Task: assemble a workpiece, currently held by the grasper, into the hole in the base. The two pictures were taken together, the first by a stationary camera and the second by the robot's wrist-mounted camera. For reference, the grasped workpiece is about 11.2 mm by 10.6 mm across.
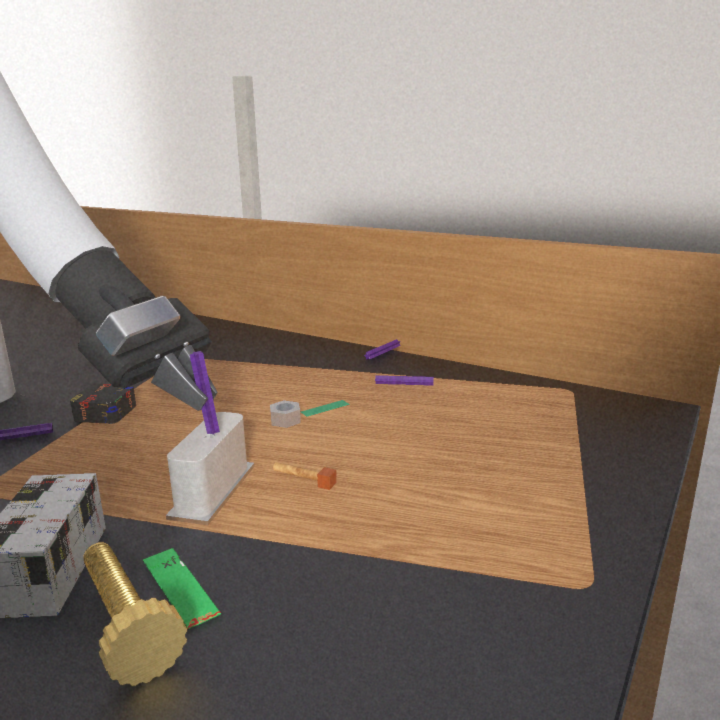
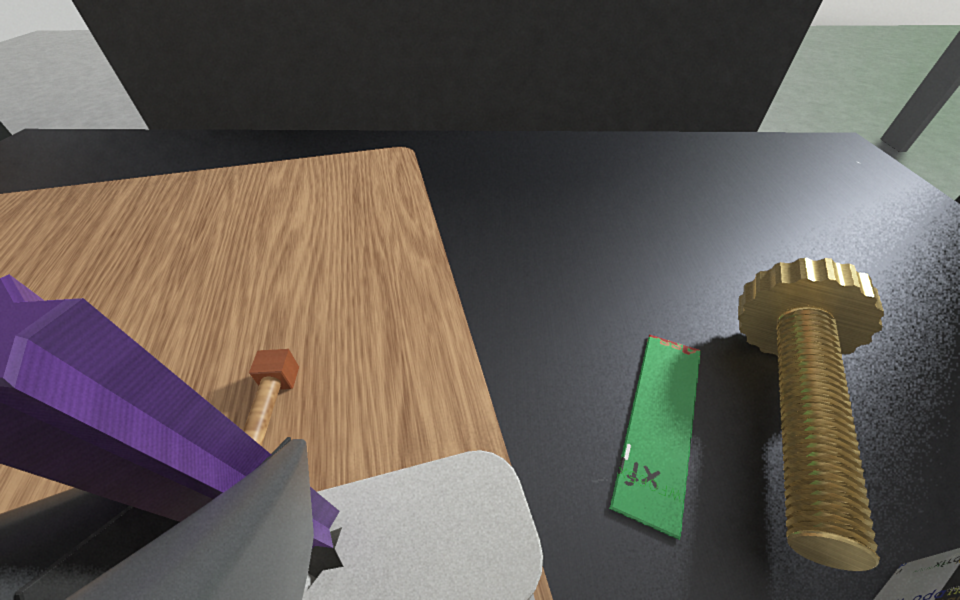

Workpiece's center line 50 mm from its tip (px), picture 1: [202, 379]

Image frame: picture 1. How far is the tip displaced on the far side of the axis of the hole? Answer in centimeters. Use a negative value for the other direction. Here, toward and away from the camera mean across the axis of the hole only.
-0.2
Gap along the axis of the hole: 0.4 cm
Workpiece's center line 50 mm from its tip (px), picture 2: [180, 453]

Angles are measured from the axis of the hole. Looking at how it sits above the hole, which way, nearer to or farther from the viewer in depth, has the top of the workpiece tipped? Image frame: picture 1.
Away from the viewer

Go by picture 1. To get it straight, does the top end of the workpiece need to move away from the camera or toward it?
Toward
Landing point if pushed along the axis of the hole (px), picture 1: [214, 436]

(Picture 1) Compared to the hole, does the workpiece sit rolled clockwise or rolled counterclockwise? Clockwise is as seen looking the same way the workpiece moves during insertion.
Clockwise

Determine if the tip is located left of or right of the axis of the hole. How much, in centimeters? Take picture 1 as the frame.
Right, 0.3 cm

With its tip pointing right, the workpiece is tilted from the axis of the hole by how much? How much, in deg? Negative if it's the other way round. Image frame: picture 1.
6
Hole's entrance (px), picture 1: [210, 435]
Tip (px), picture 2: [314, 529]
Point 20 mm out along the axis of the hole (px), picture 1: [208, 414]
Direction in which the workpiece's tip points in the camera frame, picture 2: [-0.02, 0.60, 0.80]
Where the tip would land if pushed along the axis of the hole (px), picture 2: [319, 533]
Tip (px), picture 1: [213, 432]
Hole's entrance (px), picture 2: [317, 553]
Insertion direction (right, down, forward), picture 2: [0.01, 0.68, 0.73]
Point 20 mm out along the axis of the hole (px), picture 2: [282, 526]
